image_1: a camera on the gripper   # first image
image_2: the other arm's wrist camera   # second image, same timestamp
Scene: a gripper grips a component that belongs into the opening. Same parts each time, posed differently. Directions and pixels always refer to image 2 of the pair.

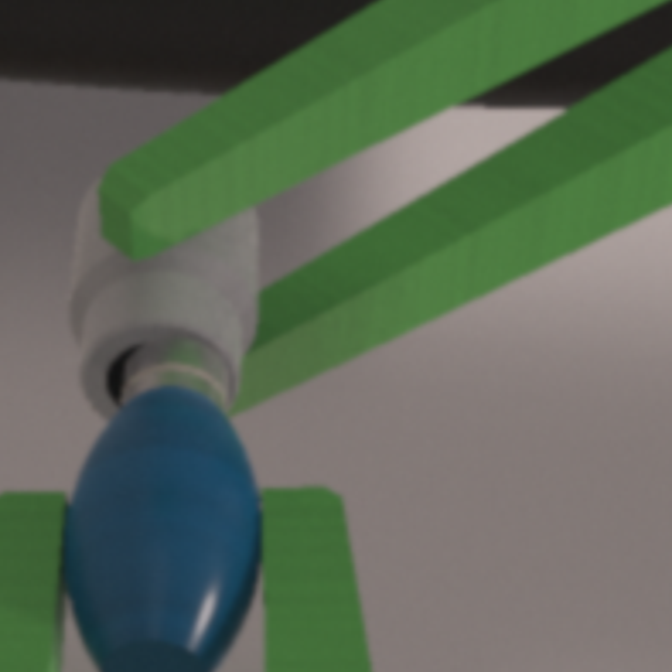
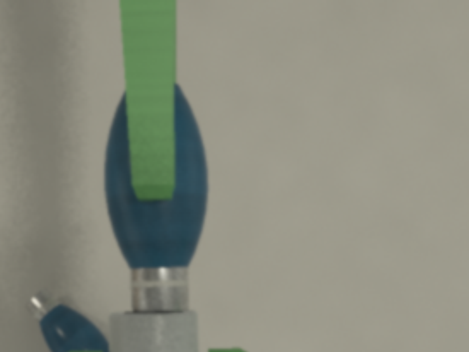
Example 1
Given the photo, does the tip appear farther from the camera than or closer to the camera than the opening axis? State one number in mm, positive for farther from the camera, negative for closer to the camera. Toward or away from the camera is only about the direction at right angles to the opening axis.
-1.6
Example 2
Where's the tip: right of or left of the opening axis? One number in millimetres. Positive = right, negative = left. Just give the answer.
1.2

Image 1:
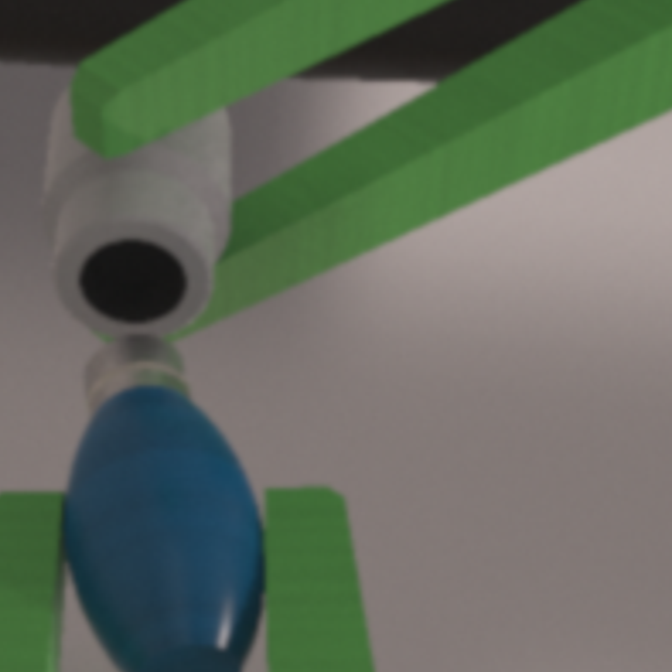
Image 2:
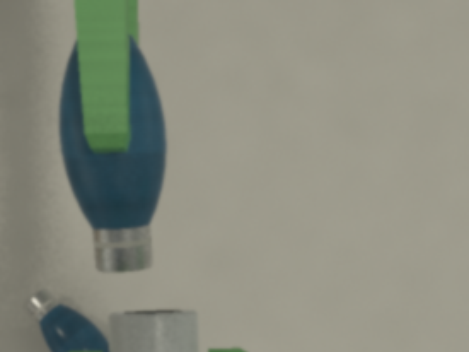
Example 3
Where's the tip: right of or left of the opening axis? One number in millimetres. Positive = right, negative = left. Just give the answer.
-4.2

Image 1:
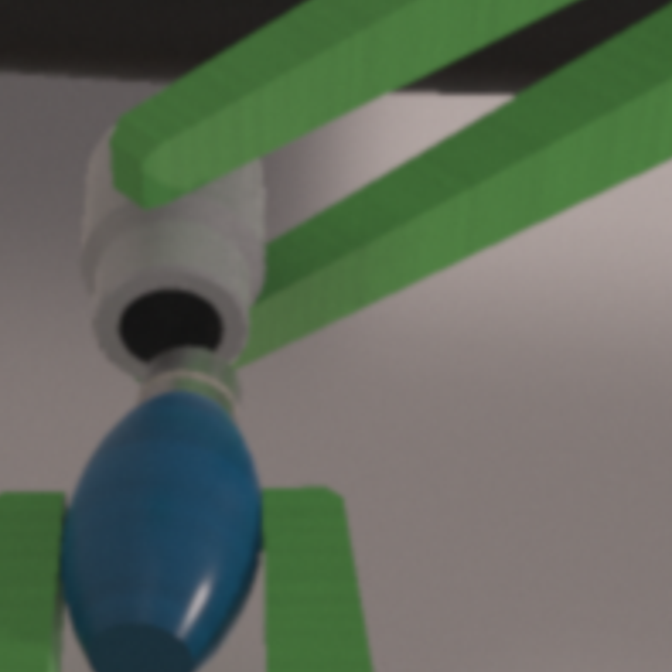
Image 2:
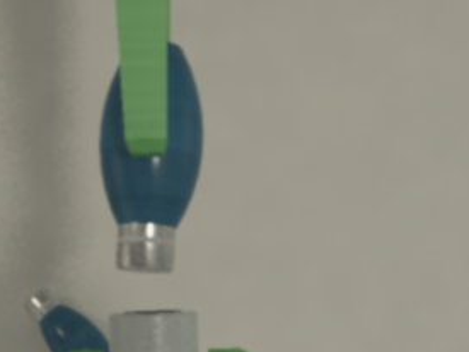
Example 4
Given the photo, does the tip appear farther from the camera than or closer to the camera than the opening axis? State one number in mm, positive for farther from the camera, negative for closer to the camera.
-1.9
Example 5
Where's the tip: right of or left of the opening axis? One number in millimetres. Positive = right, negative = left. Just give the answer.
-1.1

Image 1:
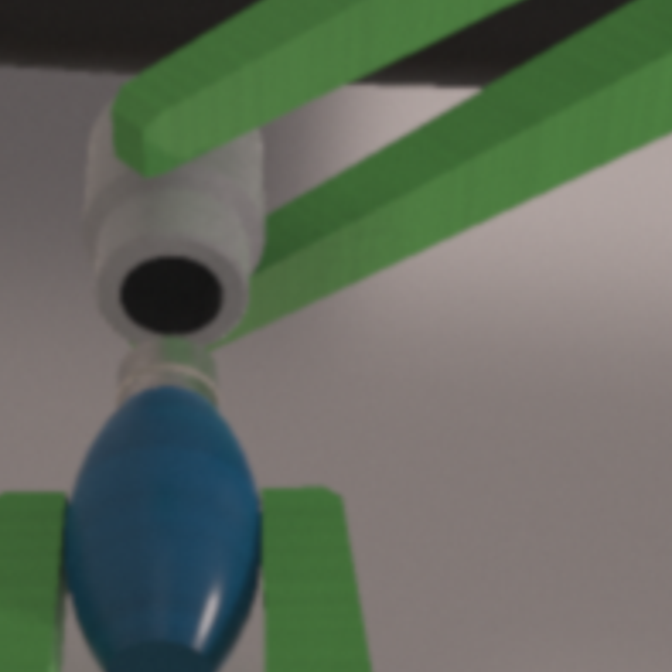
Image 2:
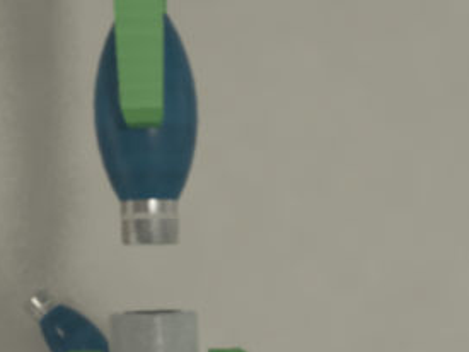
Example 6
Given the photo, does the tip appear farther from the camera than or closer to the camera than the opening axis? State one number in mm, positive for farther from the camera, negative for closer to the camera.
0.0
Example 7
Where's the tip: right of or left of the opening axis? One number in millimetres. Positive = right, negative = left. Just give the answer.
0.0

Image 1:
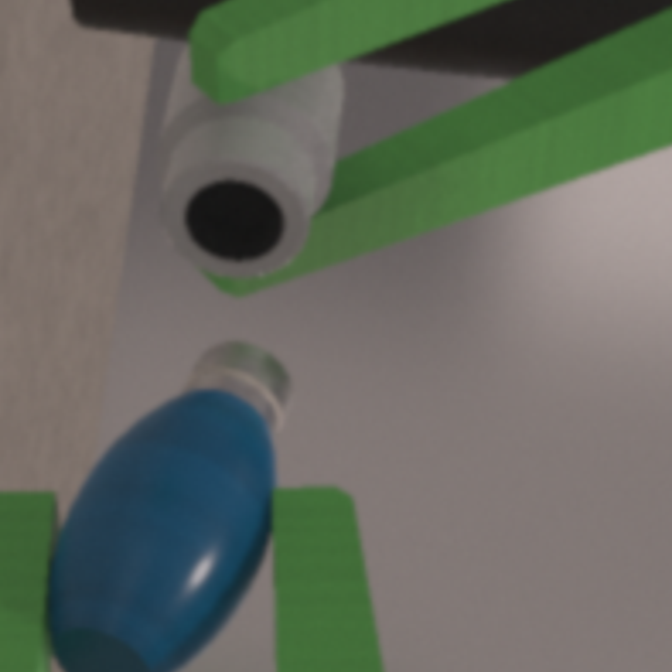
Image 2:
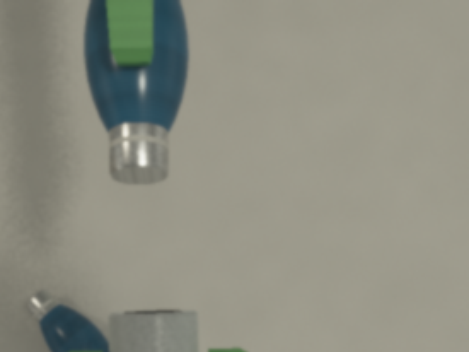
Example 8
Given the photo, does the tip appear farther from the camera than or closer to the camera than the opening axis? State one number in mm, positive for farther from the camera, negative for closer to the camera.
-3.3
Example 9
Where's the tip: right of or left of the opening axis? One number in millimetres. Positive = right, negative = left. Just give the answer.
-1.3
